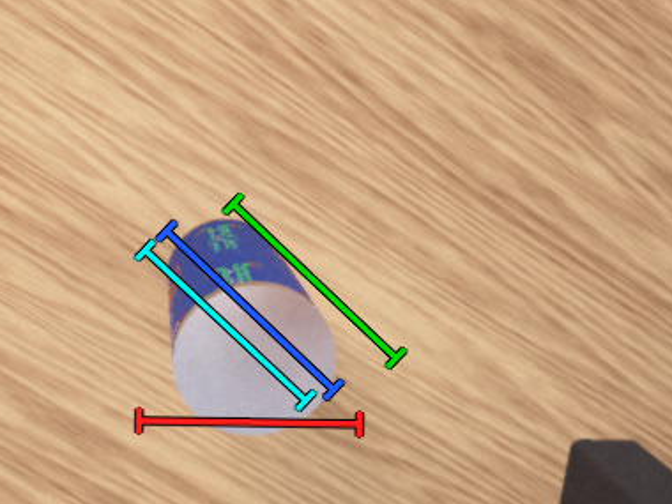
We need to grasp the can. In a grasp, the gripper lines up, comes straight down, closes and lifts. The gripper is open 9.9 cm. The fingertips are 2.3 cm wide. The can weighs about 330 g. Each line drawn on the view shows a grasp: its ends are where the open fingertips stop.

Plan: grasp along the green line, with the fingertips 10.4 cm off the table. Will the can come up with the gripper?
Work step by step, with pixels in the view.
Open fingertips: (233, 203) and (396, 358)
Way in: clear.
The fingers overlap it by 1.8 cm from their tips.
They meet a corner or a slope.
That's too steep for friction to hold.
Answer: No.
